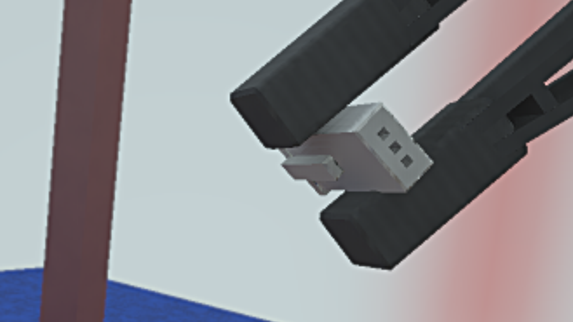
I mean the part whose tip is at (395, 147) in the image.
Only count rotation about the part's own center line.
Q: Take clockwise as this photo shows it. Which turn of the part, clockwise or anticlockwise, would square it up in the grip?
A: clockwise
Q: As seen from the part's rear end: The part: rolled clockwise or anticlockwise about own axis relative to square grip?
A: clockwise
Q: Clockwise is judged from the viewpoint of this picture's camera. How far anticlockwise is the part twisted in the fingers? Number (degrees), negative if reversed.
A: +6
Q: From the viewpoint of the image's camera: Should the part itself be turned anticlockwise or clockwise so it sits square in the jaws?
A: clockwise
